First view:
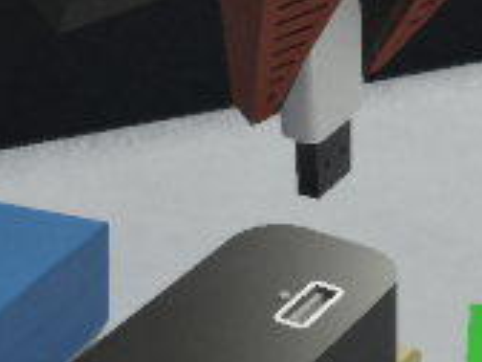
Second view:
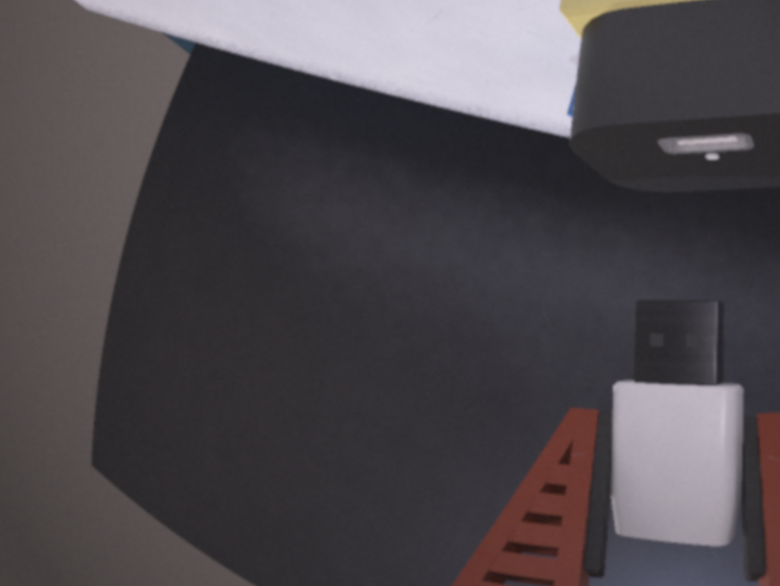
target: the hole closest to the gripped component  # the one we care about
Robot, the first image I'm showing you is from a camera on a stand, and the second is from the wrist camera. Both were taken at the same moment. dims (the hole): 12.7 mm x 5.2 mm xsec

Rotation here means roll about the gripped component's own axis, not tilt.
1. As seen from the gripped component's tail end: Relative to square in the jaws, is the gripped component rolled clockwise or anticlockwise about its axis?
anticlockwise

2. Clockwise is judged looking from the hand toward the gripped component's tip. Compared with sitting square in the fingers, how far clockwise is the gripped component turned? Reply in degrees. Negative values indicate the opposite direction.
-16

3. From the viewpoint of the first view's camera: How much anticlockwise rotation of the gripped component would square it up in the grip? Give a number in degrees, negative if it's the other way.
-16

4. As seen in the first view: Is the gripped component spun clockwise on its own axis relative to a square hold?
no
